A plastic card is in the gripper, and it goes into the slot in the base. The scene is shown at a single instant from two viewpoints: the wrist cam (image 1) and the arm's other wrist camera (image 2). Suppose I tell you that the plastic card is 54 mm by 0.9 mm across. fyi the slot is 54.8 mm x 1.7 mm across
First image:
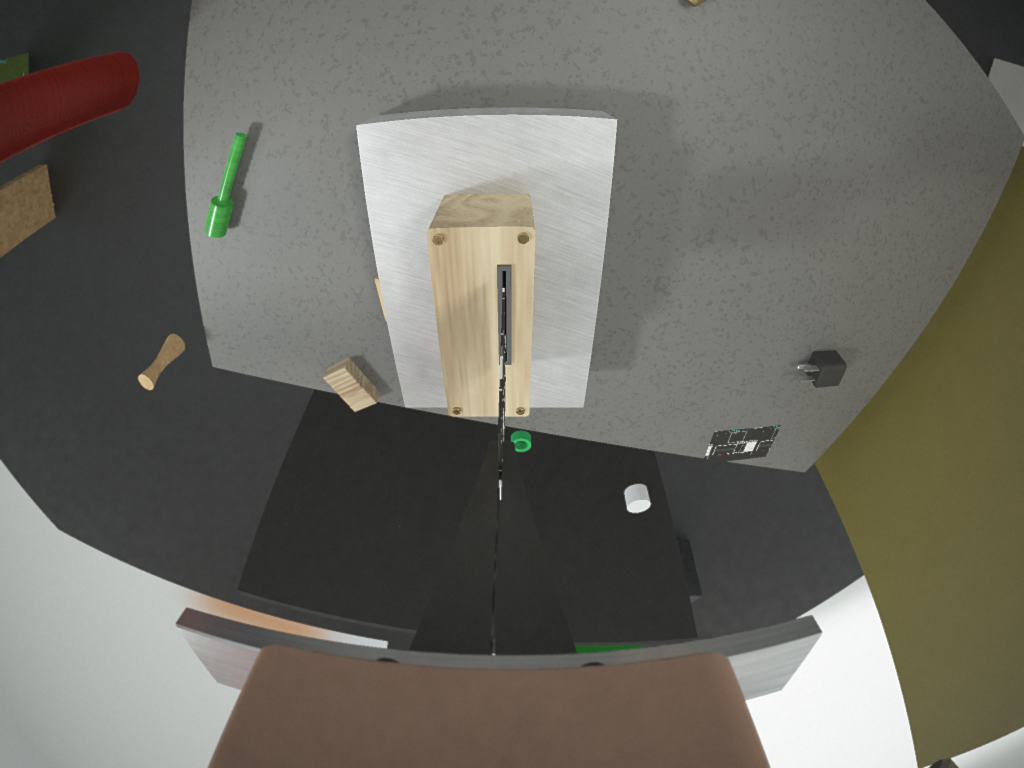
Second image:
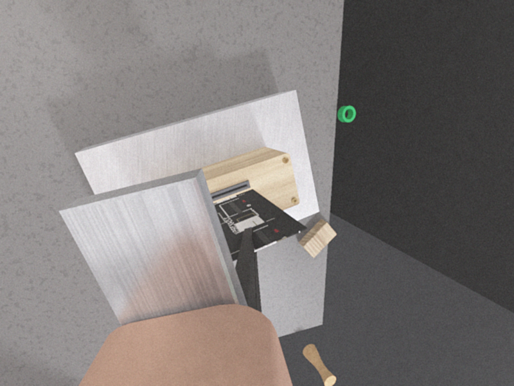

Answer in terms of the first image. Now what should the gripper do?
It's lined up and straight, so slide it straight in.
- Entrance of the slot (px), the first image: [504, 319]
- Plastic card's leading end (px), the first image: [504, 336]
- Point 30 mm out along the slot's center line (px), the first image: [503, 356]
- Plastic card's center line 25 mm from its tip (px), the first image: [503, 370]
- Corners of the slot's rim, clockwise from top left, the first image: [502, 272], [506, 272], [506, 361], [503, 361]
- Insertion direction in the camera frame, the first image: [0.00, -0.66, 0.75]
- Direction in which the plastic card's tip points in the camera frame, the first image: [0.00, -0.67, 0.74]
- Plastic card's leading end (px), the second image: [220, 201]
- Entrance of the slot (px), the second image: [216, 196]
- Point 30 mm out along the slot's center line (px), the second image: [225, 207]
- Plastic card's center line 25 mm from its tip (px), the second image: [229, 211]
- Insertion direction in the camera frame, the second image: [-0.34, -0.25, 0.90]
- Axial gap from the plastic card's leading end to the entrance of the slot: 14.5 mm
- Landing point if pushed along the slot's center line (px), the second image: [216, 196]
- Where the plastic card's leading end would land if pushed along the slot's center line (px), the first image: [504, 320]
